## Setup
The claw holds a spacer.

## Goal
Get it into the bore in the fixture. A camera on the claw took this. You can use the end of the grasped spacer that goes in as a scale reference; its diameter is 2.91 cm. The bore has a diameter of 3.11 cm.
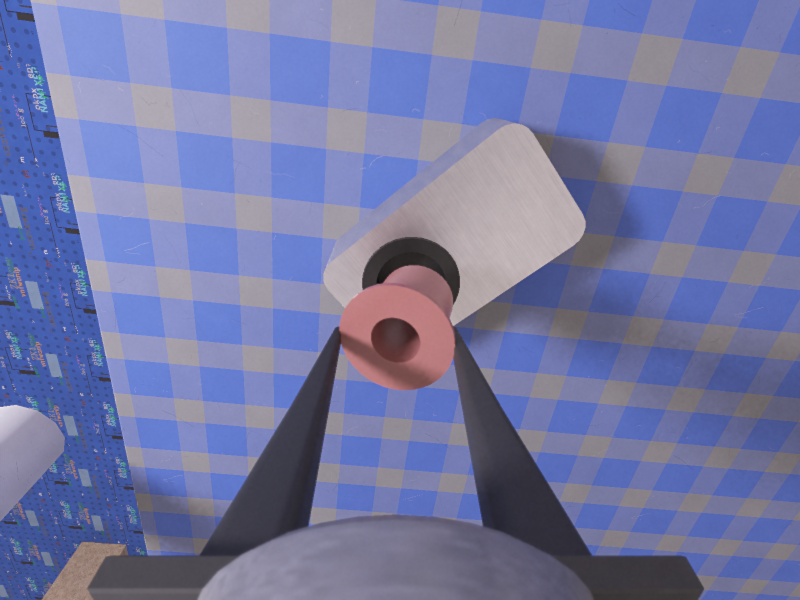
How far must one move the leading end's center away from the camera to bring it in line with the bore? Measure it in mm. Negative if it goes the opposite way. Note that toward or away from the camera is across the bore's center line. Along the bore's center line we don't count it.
4

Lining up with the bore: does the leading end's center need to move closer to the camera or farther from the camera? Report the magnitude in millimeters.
Farther, 4 mm

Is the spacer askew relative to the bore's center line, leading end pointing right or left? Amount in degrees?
Right, 15°

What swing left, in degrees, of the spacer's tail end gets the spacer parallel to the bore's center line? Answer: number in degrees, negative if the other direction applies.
-15

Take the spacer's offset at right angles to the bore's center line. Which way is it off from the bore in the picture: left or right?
Right

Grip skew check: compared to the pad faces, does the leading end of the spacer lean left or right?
Right

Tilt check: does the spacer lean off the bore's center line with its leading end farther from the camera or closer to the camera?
Farther

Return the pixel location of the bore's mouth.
(411, 285)

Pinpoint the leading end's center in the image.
(416, 300)

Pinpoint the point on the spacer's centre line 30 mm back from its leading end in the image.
(397, 336)

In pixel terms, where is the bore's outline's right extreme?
(445, 282)

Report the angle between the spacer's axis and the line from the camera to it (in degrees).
27°

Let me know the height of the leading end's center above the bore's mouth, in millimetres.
24 mm

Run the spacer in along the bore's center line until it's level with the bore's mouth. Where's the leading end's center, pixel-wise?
(414, 277)

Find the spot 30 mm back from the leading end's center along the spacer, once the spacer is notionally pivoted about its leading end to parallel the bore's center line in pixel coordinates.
(420, 338)

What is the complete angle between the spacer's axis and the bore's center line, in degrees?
15°
